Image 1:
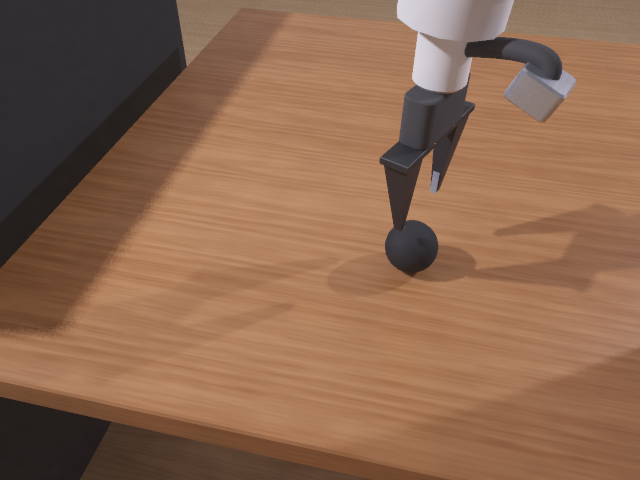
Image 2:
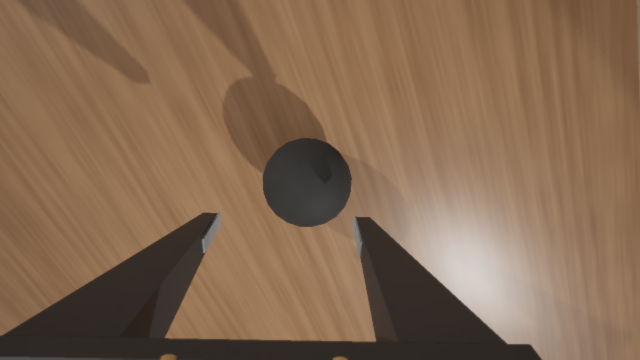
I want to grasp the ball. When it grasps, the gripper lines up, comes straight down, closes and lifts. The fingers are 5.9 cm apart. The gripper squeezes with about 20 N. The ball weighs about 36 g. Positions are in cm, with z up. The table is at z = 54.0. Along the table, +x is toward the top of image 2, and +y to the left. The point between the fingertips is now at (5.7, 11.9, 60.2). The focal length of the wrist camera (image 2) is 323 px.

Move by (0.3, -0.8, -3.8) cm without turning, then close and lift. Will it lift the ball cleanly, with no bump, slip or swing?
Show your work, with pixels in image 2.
Open fingertips: (252, 181) and (359, 184)
Their height above the table: 2.4 cm
Way in: clear.
The fingers overlap it by 2.5 cm from their tips.
Width at the pads: 4.7 cm
Once gripped, the pads press on it head-on.
Weight: about 36 g
Center of mass: (307, 182), 0.1 cm horizontally from the middle of where it's gripped
The pads can hold that.
Answer: Yes

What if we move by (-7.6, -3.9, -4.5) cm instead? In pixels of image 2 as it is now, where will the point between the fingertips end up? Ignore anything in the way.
(355, 289)

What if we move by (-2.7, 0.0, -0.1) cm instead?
(289, 268)

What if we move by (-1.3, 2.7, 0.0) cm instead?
(229, 246)

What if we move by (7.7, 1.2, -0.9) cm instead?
(250, 32)
